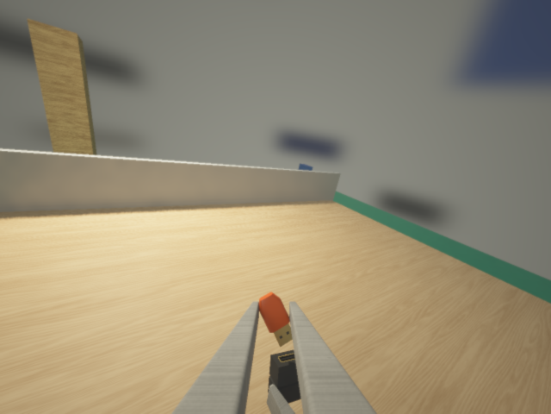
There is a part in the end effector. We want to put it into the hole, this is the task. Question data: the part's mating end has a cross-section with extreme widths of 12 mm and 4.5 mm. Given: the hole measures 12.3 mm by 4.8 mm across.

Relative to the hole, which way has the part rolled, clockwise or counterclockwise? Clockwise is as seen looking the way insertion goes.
clockwise
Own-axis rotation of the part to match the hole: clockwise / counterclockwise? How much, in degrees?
counterclockwise, 13°
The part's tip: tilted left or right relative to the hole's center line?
right
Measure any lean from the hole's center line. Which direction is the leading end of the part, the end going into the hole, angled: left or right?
right
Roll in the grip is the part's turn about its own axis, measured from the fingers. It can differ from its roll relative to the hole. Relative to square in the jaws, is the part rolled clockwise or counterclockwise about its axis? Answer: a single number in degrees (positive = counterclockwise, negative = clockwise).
12
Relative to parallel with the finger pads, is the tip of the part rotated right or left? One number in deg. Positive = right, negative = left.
25
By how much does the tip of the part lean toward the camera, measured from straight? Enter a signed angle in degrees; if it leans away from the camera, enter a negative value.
-4°
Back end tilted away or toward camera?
toward
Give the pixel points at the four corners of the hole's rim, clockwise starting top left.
[278, 357], [293, 353], [297, 358], [281, 361]
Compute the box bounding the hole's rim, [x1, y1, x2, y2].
[278, 353, 297, 361]
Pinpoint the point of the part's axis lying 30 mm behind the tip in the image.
[268, 301]
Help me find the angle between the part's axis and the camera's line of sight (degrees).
61°
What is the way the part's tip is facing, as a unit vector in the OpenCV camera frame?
[0.43, 0.90, 0.00]
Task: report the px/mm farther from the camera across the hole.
1.0
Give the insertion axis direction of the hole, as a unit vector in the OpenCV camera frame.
[-0.08, 1.00, -0.02]
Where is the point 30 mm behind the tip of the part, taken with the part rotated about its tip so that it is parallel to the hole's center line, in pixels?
[290, 297]
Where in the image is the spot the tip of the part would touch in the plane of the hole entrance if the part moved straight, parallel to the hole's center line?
[285, 358]
